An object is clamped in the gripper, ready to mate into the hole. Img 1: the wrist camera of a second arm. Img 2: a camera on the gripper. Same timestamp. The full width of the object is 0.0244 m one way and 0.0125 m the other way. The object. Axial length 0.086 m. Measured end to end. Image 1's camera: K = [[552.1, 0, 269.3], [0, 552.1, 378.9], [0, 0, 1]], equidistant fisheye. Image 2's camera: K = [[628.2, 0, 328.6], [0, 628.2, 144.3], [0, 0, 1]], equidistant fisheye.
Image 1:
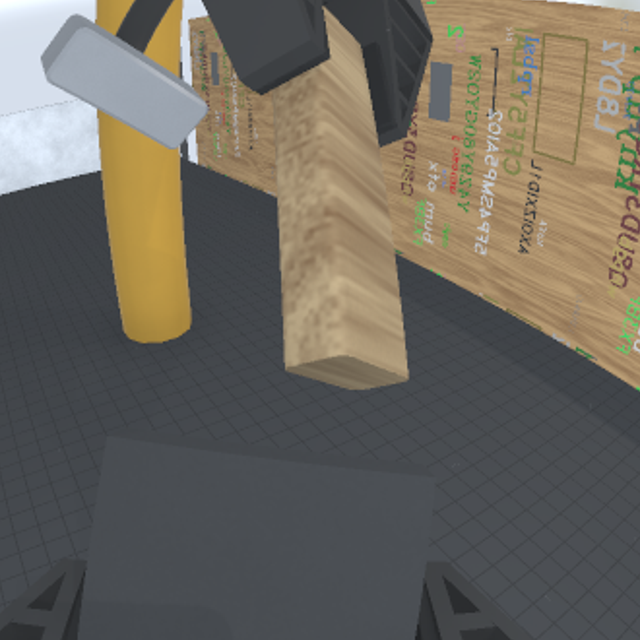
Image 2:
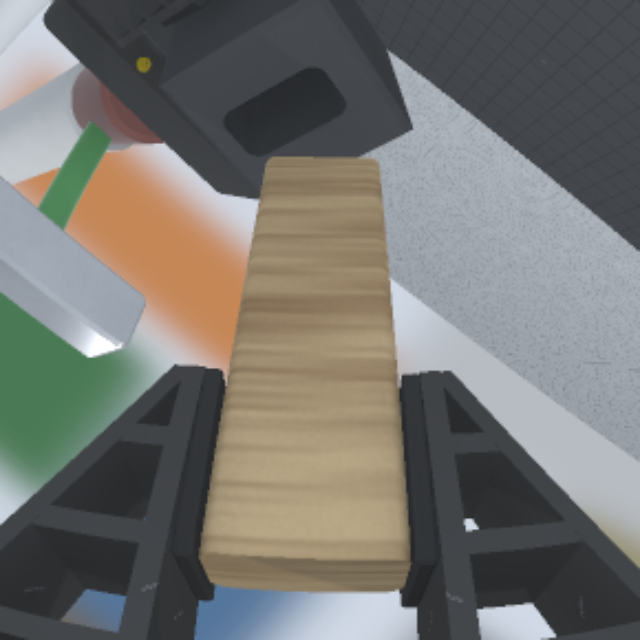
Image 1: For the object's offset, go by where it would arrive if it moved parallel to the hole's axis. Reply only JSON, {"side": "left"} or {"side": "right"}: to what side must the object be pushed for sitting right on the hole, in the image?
{"side": "left"}

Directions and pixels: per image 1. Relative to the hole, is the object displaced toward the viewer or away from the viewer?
Away from the viewer

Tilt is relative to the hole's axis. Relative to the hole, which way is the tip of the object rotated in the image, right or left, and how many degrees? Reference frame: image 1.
Right, 9.8 degrees

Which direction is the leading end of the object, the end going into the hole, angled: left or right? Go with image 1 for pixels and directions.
right
